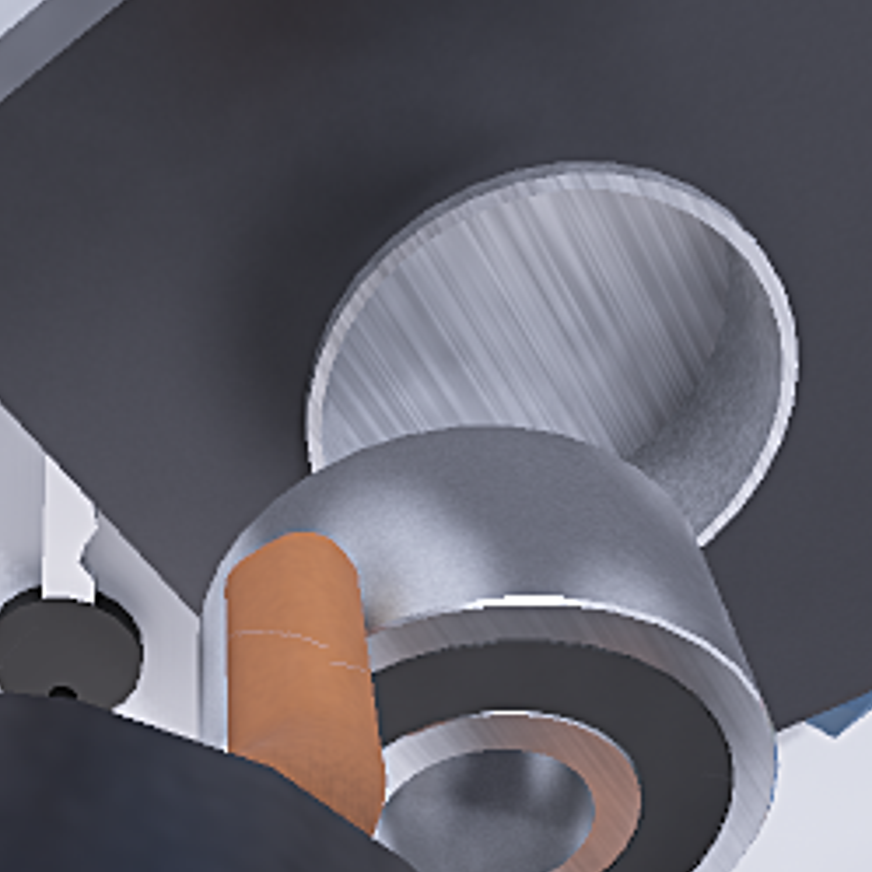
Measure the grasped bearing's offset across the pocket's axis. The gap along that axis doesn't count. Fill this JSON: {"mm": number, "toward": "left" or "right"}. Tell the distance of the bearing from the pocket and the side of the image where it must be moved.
{"mm": 13, "toward": "right"}
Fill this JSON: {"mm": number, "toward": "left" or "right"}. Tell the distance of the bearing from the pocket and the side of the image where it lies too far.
{"mm": 13, "toward": "left"}
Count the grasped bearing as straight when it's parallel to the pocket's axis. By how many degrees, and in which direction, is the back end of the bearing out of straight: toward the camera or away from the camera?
2°, away from the camera
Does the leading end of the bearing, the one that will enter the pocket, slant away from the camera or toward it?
toward
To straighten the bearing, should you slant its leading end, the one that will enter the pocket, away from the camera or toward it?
away
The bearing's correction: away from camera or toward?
Toward the camera.
